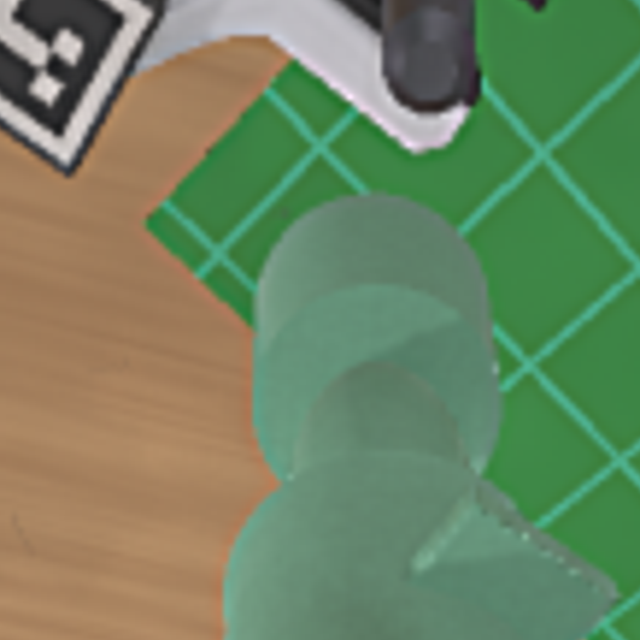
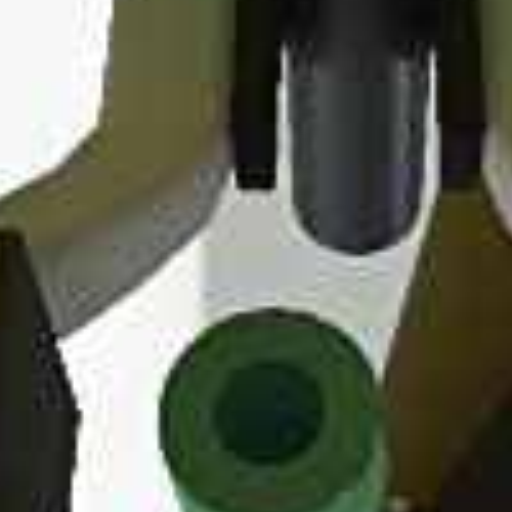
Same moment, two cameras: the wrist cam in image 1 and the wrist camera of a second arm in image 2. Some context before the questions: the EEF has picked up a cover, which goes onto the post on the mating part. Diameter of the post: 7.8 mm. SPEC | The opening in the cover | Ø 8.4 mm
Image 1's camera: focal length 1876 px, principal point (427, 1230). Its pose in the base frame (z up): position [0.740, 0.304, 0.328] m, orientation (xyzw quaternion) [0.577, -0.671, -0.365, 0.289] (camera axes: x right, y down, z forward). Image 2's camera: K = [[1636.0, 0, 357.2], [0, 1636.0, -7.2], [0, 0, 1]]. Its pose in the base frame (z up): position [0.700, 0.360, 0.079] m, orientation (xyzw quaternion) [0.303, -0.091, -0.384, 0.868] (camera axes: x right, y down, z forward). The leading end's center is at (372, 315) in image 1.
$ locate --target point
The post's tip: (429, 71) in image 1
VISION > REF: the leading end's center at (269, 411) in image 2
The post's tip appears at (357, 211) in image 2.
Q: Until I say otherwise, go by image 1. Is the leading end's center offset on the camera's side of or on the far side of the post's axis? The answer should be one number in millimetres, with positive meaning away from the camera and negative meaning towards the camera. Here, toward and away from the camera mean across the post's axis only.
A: 5.2
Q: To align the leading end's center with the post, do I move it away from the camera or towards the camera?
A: towards
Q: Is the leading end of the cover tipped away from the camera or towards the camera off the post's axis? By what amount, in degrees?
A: away, 1°
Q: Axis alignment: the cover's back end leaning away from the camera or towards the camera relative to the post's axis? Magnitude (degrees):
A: towards, 1°
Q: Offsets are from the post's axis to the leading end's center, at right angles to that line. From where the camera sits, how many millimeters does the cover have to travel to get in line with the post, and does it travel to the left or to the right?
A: 4.2 mm, to the right
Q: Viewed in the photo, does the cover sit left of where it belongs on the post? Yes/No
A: Yes
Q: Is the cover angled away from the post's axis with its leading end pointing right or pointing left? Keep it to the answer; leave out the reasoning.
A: left
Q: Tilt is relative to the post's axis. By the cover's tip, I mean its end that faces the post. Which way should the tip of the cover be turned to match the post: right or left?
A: Right
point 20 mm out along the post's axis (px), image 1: (430, 183)
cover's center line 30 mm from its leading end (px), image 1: (383, 545)
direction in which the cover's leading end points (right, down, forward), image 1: [-0.04, -0.78, 0.62]
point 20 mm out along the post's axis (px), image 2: (357, 352)
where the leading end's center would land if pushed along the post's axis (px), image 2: (248, 216)
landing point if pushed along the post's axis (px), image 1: (377, 140)
